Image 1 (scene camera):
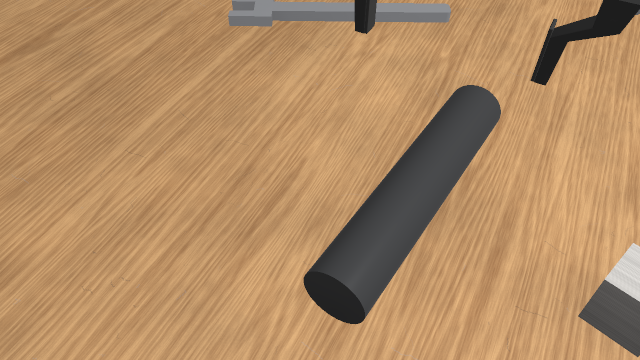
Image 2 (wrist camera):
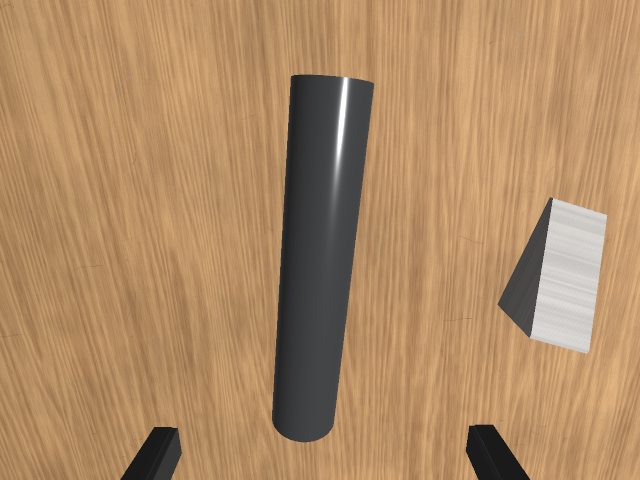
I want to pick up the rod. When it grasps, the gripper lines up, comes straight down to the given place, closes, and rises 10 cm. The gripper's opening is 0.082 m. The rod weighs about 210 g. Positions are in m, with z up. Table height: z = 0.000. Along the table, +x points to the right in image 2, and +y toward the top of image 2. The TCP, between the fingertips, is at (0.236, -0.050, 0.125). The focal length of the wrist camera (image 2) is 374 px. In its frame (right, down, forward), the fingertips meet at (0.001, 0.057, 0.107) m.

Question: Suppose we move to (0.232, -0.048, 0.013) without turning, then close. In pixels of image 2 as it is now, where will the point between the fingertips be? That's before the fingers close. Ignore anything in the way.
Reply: (314, 275)

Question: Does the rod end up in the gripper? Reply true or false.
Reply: true

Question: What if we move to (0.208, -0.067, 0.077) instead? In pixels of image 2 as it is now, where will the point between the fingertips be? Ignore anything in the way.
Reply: (257, 377)

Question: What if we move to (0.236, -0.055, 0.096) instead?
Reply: (322, 385)
